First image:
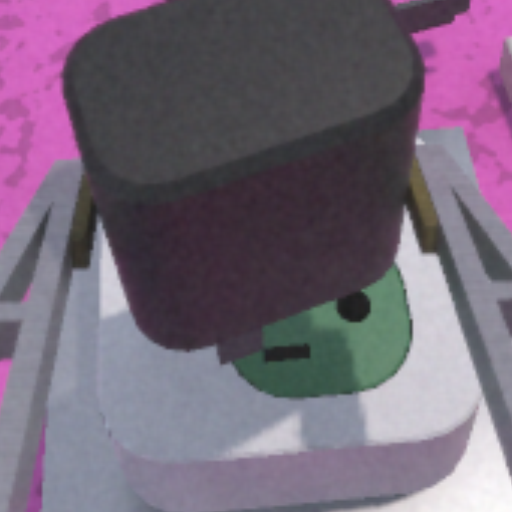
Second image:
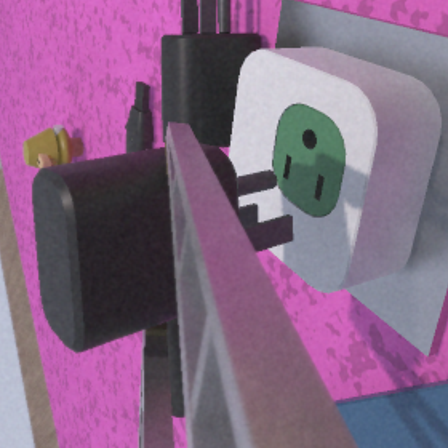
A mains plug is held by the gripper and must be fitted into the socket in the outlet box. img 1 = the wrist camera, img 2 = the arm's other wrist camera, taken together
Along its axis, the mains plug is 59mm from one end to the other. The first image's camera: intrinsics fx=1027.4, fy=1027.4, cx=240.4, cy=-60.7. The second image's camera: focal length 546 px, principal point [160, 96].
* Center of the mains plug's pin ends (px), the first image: [259, 298]
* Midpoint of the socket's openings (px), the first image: [315, 309]
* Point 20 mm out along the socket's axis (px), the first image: [316, 243]
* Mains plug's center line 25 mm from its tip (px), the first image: [253, 218]
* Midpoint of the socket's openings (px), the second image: [305, 159]
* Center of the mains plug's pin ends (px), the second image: [273, 201]
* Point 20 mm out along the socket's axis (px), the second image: [244, 169]
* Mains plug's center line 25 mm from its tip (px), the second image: [192, 222]
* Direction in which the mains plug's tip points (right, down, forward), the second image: [0.86, -0.10, 0.51]
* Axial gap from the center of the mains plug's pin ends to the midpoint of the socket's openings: 12.0 mm
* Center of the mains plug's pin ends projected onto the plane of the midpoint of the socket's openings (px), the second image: [309, 194]
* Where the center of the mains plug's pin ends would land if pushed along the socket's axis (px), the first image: [262, 335]
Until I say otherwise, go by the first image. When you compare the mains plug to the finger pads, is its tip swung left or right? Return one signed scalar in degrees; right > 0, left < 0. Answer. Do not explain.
+2
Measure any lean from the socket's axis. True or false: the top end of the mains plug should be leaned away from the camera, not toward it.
True
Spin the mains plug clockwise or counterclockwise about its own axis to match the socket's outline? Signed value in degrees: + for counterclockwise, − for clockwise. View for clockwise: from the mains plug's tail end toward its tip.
-15
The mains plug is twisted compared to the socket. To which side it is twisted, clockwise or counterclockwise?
Counterclockwise
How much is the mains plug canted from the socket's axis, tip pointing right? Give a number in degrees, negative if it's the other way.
0
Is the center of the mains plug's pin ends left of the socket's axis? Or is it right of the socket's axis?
Left
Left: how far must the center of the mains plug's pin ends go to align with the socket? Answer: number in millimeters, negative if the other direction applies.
-8.2
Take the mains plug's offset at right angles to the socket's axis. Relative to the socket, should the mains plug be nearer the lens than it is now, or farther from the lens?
Farther
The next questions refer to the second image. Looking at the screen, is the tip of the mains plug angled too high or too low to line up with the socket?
Too high
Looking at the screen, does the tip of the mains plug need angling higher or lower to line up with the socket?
Lower
